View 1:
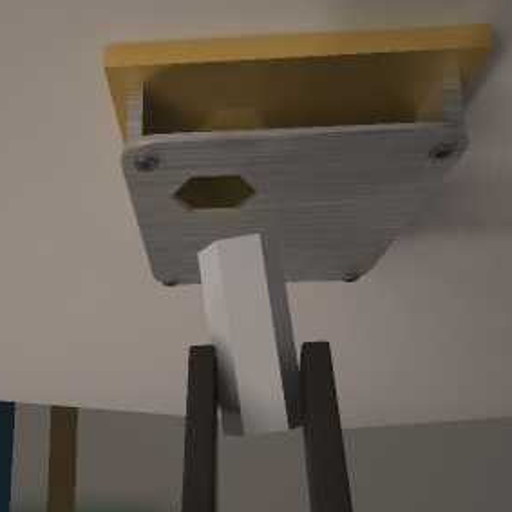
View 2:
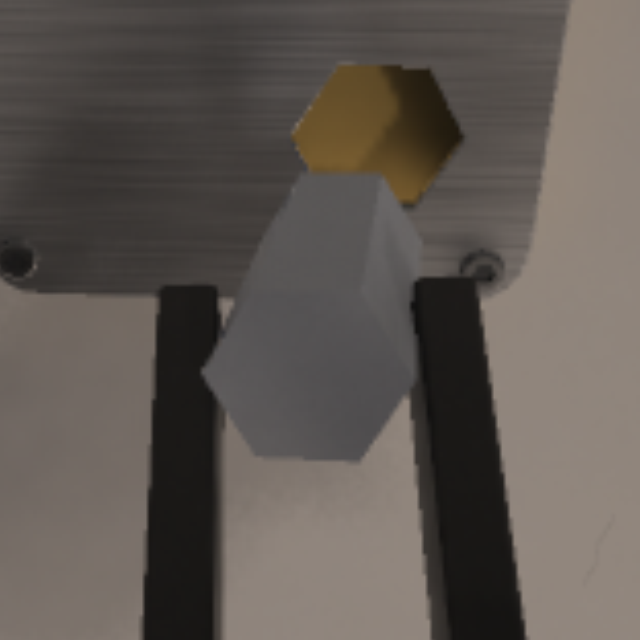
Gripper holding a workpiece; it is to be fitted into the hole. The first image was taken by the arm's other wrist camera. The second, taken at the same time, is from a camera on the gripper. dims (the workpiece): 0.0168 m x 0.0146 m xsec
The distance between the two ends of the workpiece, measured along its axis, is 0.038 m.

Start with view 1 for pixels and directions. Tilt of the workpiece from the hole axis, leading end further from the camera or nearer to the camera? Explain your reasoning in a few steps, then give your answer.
If it were straight, the workpiece would be seen about 67° from end-on
It's seen about 76° from end-on
Its tail end leans 76 - 67 = 9° further from the camera, so its leading end points nearer to the camera
Answer: Nearer

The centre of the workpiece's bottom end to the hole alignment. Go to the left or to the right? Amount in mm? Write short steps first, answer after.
Leading end at [237, 246], hole at [214, 196]
Gap along the axis ≈ 14.5 mm
Pushed straight in, it lands at [236, 181]
Its miss has a component of 21.6 px to the right
Scale that way ≈ 4.64 px/mm
Offset = 21.6 / 4.64 = 4.7 mm
Answer: 4.7 mm left

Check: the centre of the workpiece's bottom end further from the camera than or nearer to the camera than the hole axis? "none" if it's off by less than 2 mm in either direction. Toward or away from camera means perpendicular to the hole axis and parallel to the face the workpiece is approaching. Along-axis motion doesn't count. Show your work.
View 1: leading end at [237, 246], hole at [214, 196]
View 2: leading end at [340, 240], hole at [377, 138]
Let g be the gap along the axis, d the offset away from view 1's camera, and s the offset to the right in view 1
s ≈ 4.7 mm
In view 1 it looks 10.0 mm out along the axis: 0.88 g + 0.47 d - 0.01 s = 10.0
In view 2 it looks 9.6 mm out along the axis: 0.36 g - 0.91 d - 0.22 s = 9.6
Solving: g = 14.6 mm, d = -5.9 mm
Answer: Nearer

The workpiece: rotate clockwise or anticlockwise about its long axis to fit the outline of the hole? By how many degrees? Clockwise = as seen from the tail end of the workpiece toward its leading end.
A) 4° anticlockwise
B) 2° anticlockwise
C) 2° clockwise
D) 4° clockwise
D

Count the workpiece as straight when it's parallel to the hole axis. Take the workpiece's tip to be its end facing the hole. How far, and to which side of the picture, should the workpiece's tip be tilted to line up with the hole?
7° to the right

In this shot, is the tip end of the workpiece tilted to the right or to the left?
It's tilted to the left.
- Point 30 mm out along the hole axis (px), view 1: [217, 327]
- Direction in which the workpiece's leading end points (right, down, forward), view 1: [-0.14, -0.99, 0.05]
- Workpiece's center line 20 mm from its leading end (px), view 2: [325, 302]
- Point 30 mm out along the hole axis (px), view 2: [401, 253]
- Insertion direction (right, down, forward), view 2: [0.11, -0.50, 0.86]
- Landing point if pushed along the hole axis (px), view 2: [334, 187]

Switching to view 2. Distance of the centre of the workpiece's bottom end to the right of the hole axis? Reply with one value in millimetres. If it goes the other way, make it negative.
-5.6

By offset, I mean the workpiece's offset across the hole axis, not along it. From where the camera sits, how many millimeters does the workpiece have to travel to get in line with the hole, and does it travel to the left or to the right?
5.6 mm, to the right

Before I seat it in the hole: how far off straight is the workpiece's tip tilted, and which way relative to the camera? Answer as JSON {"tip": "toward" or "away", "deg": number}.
{"tip": "away", "deg": 10}

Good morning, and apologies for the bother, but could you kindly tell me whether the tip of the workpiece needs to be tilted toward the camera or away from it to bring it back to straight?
Toward
